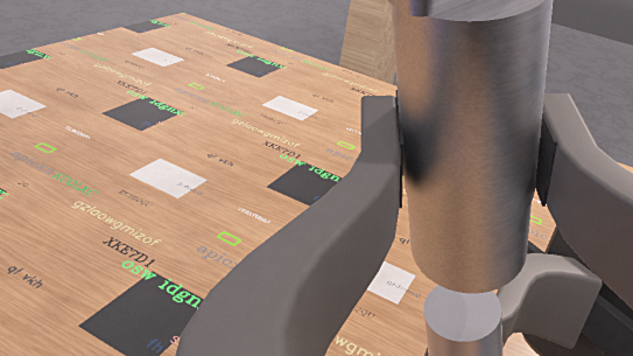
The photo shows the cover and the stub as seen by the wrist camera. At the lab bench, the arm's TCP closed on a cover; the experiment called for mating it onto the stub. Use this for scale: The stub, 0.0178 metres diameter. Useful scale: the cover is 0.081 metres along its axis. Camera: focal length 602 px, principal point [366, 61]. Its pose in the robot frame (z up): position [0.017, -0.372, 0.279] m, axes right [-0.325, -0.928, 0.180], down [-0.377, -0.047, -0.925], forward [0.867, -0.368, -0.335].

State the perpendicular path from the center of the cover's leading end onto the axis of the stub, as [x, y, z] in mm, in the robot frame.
[2.5, 1.3, -0.4]
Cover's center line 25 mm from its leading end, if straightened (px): [461, 146]
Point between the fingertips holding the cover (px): [461, 120]
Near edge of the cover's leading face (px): [471, 294]
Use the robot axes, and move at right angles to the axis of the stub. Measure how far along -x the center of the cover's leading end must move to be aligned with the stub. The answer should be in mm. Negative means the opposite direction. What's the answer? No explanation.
-2.5
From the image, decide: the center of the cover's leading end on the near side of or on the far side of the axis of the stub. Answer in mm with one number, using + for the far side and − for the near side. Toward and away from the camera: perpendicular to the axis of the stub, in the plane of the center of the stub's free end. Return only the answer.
-1.7
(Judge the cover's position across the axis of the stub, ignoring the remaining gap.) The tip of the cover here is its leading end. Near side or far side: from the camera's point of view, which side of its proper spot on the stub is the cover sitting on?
Near side
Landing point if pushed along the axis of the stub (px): [472, 314]
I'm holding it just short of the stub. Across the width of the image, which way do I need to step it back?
To the left.
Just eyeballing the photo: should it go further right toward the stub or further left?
It should go further left.
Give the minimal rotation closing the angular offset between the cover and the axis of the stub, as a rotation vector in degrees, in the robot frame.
[1, 8, -3]
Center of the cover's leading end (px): [467, 244]
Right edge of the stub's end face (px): [501, 308]
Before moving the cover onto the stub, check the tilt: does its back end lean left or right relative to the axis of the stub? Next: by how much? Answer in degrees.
2.6° right
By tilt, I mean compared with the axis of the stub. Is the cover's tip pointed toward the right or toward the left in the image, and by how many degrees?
Toward the left, 2.6°
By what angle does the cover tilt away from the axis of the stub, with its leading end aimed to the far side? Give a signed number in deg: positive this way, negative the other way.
7.5
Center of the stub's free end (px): [462, 308]
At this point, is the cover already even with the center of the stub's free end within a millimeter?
No
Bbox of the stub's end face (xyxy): [423, 278, 501, 341]
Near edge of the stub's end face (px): [464, 341]
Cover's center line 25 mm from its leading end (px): [468, 156]
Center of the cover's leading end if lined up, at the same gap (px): [456, 238]
